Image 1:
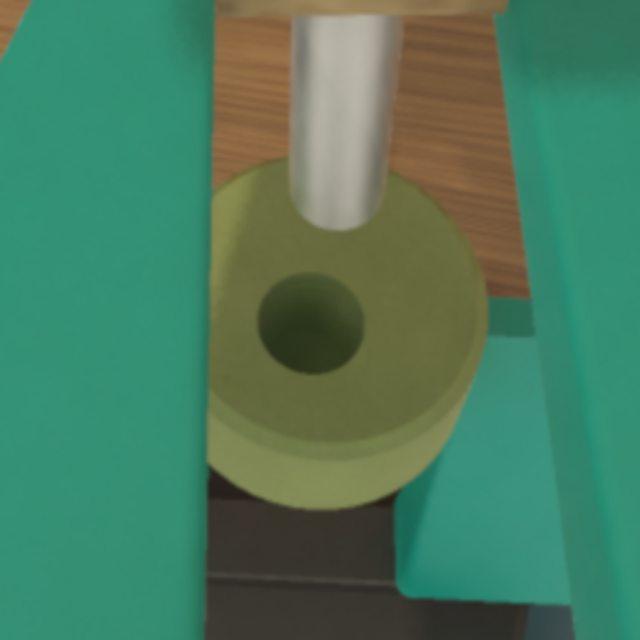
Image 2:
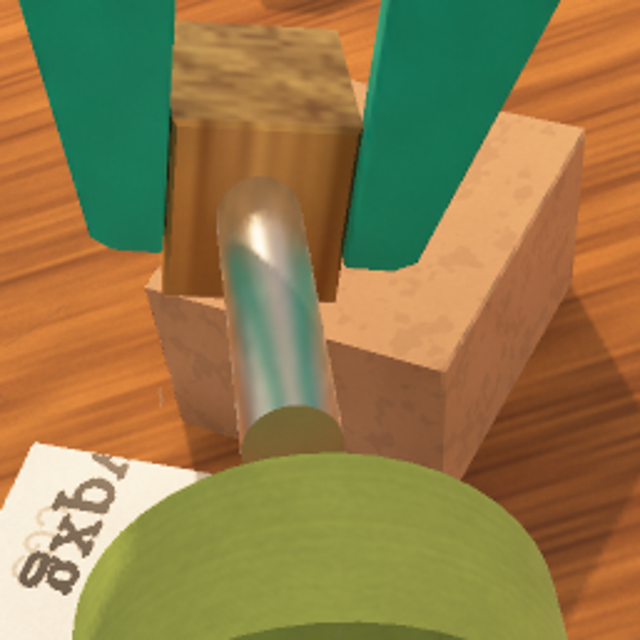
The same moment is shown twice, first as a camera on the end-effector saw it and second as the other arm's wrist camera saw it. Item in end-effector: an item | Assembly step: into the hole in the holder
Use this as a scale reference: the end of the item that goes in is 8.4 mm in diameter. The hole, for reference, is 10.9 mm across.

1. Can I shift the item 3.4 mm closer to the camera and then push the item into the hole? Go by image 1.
Not yet. Swing the item's tail end 2° right, pivoting on its leading end. Then make that move, and push it straight in.
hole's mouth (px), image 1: [311, 322]
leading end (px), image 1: [336, 187]
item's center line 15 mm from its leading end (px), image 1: [342, 94]
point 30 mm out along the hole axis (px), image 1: [332, 170]
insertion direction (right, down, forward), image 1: [-0.02, 0.62, 0.78]
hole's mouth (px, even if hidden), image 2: [297, 599]
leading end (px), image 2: [293, 449]
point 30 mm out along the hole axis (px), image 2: [279, 352]
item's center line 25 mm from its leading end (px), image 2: [268, 284]
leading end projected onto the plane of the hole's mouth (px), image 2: [307, 634]
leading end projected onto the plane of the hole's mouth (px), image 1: [321, 291]
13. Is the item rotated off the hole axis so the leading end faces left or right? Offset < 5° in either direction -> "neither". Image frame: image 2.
neither
